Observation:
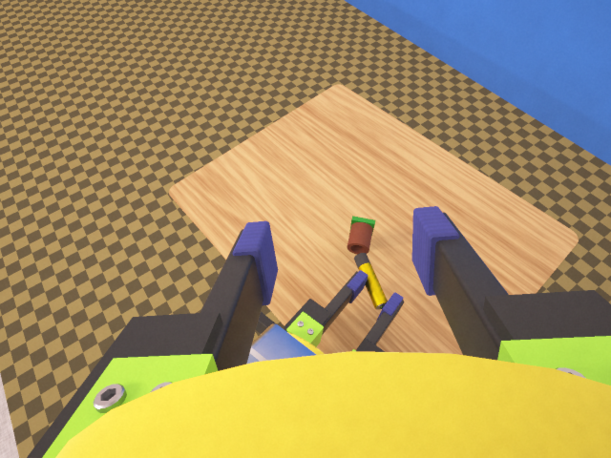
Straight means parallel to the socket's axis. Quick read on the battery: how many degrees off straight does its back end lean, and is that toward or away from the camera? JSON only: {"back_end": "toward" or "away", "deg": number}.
{"back_end": "toward", "deg": 4}
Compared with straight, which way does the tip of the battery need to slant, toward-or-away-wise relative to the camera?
Toward the camera
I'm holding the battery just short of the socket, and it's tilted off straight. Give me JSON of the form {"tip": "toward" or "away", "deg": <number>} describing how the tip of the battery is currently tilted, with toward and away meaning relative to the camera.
{"tip": "away", "deg": 4}
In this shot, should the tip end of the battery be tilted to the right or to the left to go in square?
It should be tilted to the right.
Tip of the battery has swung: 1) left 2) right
1
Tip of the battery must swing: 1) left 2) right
2
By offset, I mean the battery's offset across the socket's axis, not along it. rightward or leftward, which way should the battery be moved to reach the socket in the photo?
leftward
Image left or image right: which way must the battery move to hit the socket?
Image left
